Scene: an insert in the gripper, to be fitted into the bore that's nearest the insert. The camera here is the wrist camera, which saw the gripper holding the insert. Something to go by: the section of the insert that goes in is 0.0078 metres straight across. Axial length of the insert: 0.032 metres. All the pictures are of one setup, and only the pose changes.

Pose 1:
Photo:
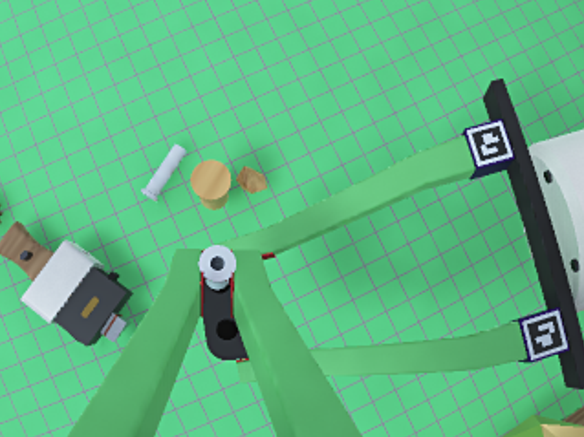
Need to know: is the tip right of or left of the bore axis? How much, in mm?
left, 0.1 mm
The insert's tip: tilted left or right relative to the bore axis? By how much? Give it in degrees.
left, 2°
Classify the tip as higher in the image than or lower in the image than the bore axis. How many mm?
lower, 1.6 mm
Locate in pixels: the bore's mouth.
[220, 282]
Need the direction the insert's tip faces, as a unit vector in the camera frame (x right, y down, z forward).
[0.00, 0.35, 0.94]

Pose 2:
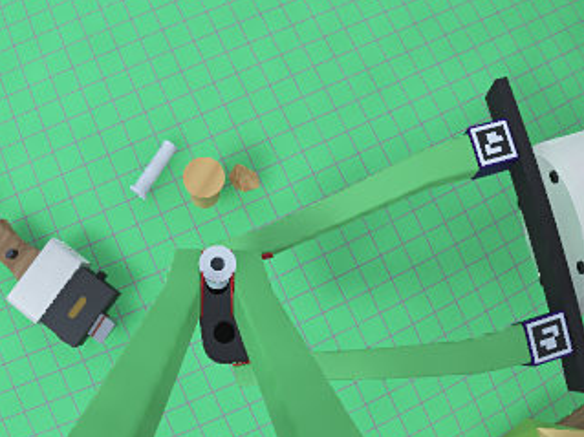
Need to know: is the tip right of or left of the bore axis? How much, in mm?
0.0 mm
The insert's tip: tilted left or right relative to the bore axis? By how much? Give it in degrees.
0°
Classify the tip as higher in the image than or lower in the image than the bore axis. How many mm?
lower, 0.1 mm
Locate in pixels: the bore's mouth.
[217, 283]
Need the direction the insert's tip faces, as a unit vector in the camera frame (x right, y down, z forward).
[-0.01, 0.34, 0.94]

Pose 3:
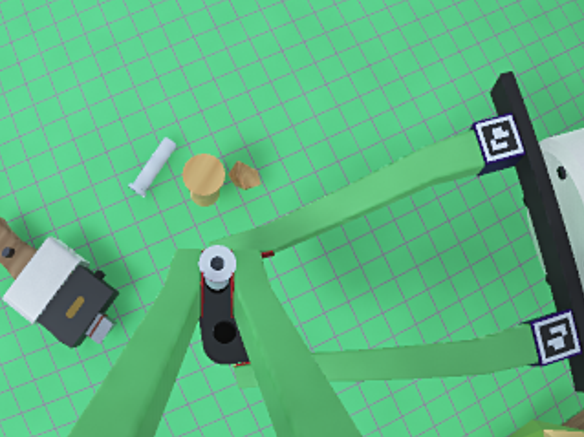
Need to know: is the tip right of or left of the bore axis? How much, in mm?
0.0 mm
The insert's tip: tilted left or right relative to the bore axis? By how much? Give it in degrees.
0°
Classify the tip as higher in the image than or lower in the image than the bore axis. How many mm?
0.0 mm
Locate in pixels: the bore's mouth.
[217, 282]
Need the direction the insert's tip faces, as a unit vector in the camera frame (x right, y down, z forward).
[0.00, 0.35, 0.94]
